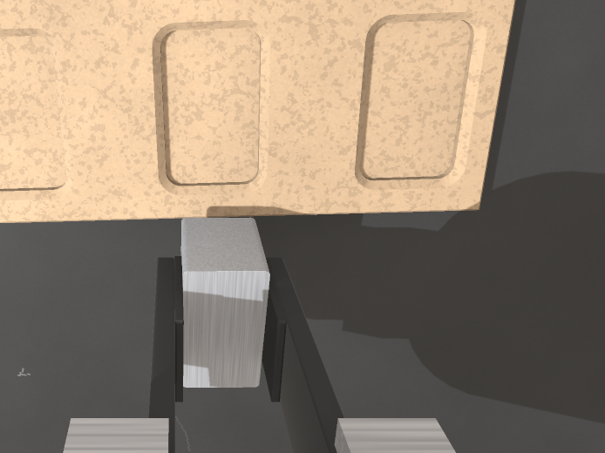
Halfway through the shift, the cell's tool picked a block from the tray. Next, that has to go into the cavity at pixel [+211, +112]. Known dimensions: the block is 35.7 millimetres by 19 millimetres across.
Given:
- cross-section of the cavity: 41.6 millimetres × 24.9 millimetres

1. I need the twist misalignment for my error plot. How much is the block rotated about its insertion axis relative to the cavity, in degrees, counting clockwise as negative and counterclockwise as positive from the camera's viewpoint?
-2°
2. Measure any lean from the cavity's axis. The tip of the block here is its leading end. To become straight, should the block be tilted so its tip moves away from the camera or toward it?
It should be tilted so its tip moves away from the camera.
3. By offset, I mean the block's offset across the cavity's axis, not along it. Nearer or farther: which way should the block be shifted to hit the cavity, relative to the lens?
Nearer
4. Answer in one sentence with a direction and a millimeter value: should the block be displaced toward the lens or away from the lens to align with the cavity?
It should be displaced 42.7 mm toward the lens.
